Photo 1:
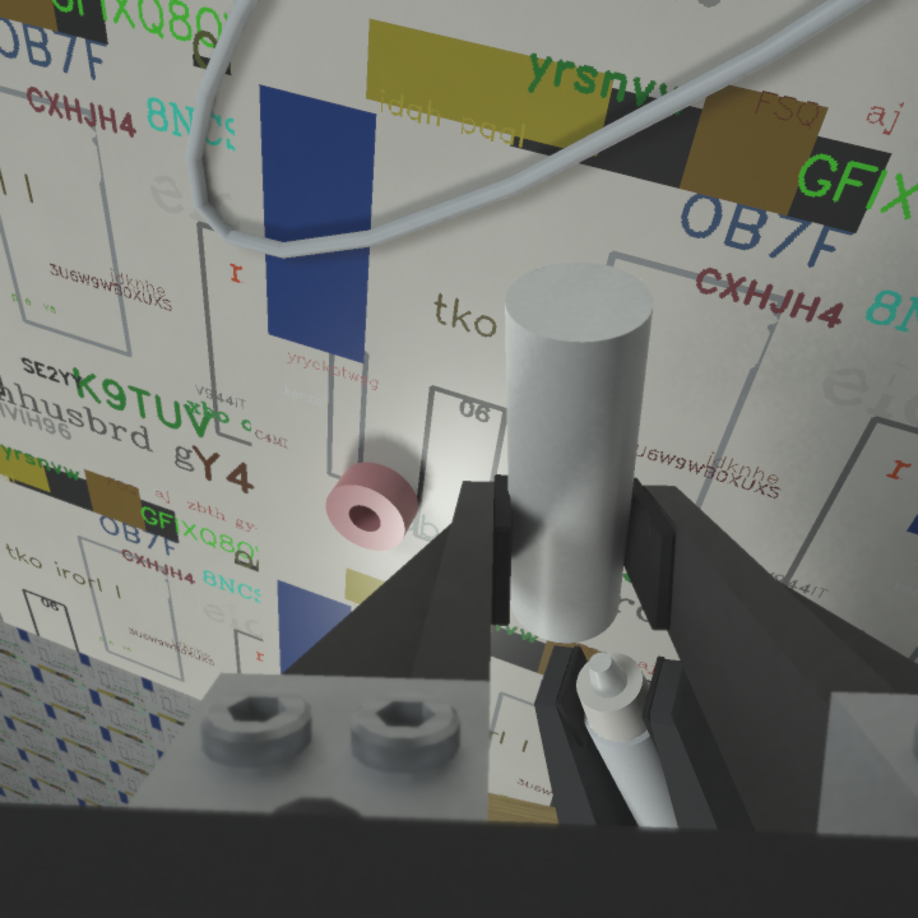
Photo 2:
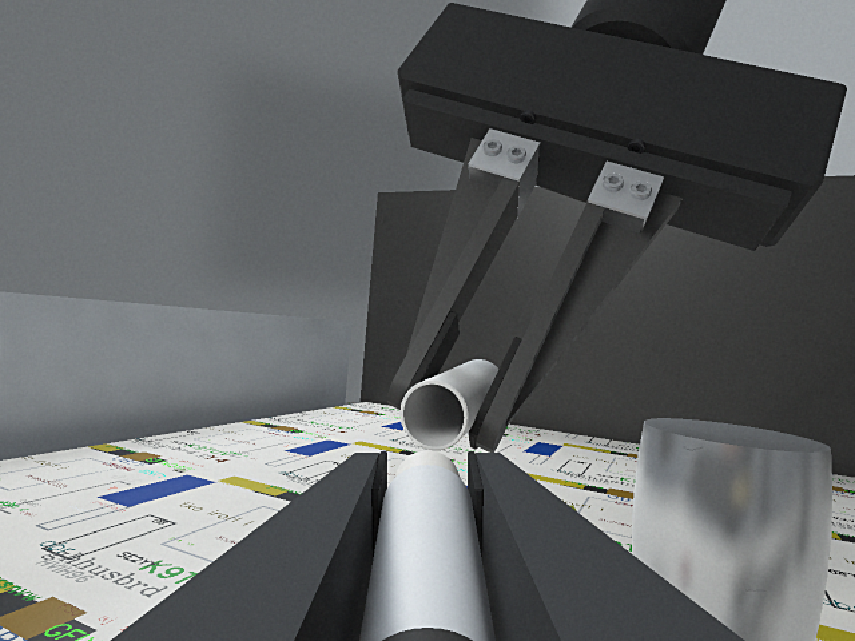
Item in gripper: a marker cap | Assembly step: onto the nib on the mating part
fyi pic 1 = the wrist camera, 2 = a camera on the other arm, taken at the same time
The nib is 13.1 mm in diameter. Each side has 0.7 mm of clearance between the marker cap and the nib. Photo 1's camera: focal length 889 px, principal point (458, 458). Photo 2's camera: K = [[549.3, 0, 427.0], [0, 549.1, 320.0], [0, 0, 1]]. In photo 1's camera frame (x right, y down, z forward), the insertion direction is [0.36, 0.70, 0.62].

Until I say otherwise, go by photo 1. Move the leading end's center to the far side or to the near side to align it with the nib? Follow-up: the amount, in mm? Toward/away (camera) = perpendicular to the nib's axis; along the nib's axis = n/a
3 mm to the far side

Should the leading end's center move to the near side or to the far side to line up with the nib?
far side

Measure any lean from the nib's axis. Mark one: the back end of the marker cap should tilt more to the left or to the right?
left

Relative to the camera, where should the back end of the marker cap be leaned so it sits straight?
Away from the camera

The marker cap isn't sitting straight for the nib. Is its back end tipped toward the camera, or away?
Toward
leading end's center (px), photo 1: (564, 599)
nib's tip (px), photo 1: (600, 662)
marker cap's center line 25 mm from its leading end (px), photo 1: (569, 481)
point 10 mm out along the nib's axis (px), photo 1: (584, 628)
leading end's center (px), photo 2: (433, 415)
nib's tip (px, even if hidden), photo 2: (427, 468)
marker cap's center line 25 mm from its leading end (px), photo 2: (458, 398)
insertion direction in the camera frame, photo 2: [0.00, 0.14, -0.99]
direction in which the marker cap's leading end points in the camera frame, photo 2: [-0.29, 0.02, -0.96]
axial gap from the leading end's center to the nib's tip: 23 mm
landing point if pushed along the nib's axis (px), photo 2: (434, 452)
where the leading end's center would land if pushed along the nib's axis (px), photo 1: (602, 679)

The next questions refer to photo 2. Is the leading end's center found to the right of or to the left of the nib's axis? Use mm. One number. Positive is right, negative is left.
1

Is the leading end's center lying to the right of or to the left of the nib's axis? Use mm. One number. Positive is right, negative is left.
1
